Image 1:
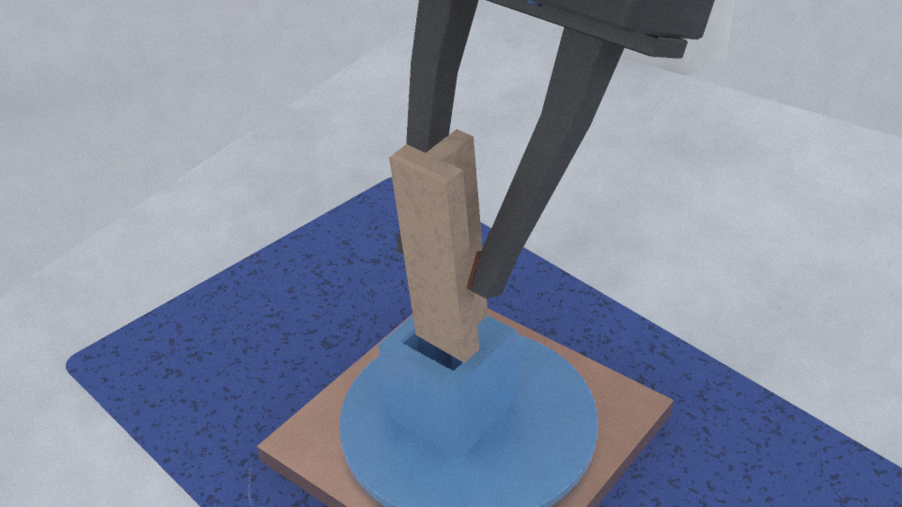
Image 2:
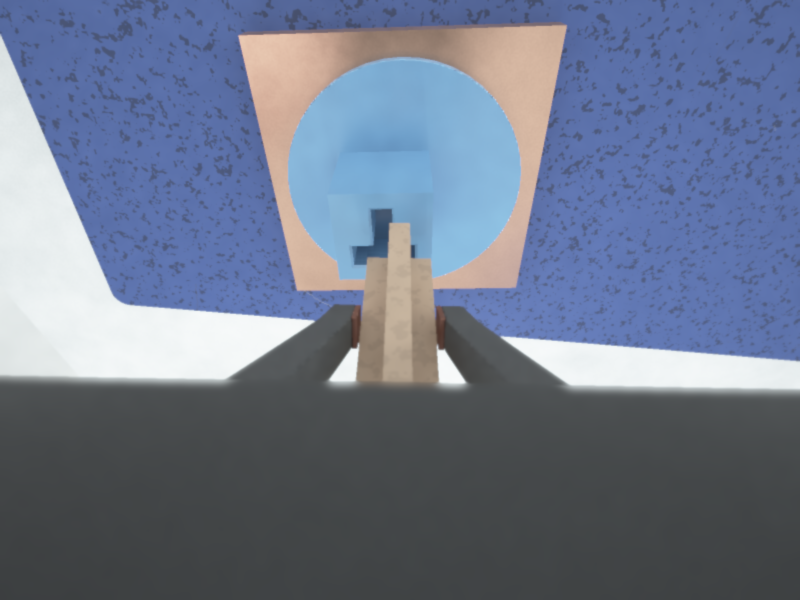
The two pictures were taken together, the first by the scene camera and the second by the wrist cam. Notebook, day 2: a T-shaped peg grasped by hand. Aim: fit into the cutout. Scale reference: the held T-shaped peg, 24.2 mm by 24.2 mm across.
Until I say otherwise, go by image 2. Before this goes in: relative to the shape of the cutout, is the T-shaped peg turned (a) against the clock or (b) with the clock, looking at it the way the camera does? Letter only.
b

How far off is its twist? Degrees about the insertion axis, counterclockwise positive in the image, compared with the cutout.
-2

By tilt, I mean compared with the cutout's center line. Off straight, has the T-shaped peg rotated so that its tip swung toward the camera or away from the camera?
Toward the camera

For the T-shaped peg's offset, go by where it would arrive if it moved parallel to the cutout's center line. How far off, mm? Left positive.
-6.5 mm
